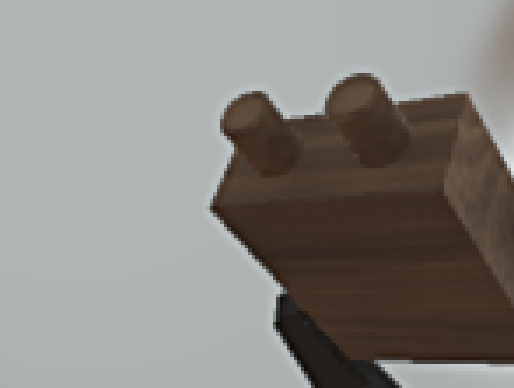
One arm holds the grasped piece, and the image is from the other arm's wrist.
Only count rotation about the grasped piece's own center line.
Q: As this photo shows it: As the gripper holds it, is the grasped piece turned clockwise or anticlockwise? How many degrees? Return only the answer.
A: Clockwise, 14 degrees
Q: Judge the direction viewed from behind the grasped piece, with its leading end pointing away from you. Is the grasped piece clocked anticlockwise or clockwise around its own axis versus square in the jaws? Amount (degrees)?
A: Anticlockwise, 14 degrees
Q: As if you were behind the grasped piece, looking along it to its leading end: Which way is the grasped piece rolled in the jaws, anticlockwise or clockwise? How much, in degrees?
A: Anticlockwise, 14 degrees
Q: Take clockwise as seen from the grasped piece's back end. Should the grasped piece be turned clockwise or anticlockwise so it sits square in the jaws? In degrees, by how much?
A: Clockwise, 14 degrees
